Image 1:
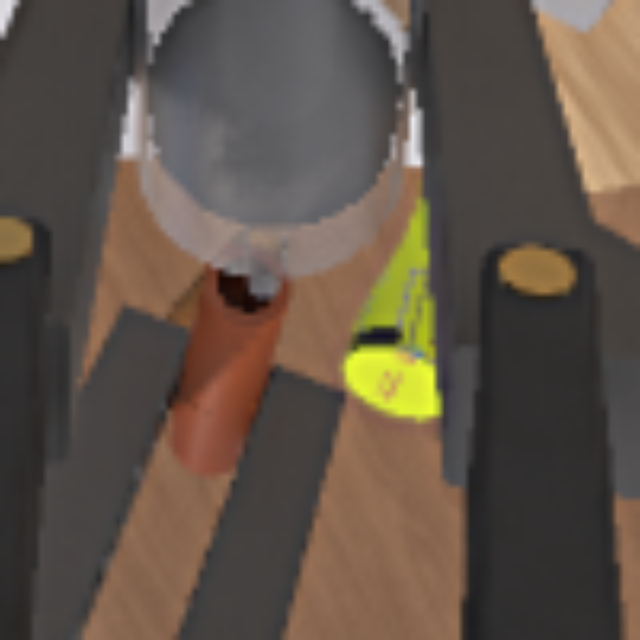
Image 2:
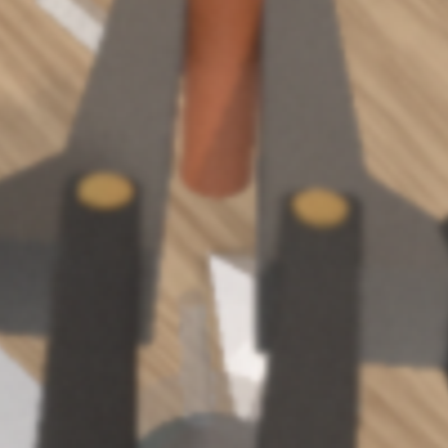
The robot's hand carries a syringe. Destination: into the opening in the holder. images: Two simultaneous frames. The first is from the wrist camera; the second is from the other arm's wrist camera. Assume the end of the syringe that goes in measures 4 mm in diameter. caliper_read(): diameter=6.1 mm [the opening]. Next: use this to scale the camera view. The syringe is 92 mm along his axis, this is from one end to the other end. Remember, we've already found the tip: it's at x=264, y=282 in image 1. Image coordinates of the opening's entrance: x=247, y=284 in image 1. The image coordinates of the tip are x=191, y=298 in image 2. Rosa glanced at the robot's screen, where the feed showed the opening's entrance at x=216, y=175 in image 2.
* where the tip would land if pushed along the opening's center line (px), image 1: x=246, y=352
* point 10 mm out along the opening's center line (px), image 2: x=212, y=242

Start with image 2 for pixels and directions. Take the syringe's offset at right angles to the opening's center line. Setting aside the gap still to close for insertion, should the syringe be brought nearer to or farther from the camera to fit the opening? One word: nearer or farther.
farther

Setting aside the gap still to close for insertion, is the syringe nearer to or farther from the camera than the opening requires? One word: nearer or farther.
nearer
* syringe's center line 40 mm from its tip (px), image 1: x=278, y=19

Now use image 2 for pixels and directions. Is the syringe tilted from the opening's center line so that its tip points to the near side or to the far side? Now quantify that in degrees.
far side, 3°
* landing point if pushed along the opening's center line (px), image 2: x=195, y=211
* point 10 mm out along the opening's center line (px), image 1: x=261, y=228
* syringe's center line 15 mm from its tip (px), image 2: x=198, y=399
